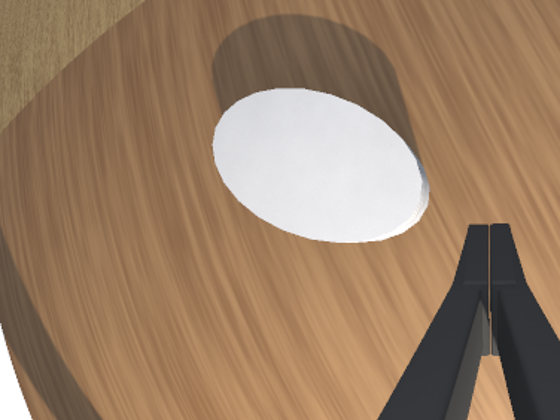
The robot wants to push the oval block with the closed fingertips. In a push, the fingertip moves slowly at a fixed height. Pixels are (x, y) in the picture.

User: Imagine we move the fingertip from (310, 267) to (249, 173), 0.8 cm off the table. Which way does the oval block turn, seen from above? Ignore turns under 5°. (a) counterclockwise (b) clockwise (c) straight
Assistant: b
